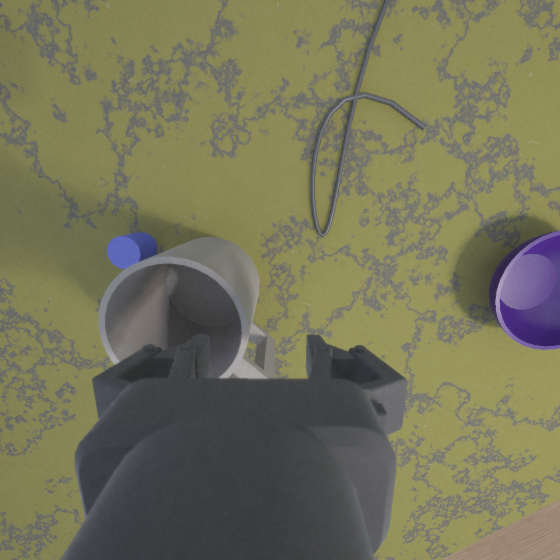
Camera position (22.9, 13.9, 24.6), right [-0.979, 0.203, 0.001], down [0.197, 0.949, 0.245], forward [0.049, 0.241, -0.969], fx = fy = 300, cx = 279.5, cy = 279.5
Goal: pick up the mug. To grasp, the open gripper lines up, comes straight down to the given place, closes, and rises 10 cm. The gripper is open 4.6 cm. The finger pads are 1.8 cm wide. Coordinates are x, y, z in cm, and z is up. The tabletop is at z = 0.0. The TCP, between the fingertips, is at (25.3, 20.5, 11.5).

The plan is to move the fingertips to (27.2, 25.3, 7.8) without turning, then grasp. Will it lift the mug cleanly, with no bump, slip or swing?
No.

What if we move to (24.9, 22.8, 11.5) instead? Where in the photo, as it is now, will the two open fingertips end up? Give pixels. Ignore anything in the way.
(230, 391) and (322, 392)

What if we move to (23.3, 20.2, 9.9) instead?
(252, 325) and (339, 325)

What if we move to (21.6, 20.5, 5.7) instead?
(283, 299) and (353, 299)

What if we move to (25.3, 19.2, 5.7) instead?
(225, 292) and (295, 292)

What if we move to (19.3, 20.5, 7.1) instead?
(320, 299) and (395, 299)

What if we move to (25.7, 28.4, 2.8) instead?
(254, 387) and (309, 387)

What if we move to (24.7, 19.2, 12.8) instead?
(209, 337) and (317, 337)

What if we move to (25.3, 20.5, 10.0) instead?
(216, 337) and (303, 338)
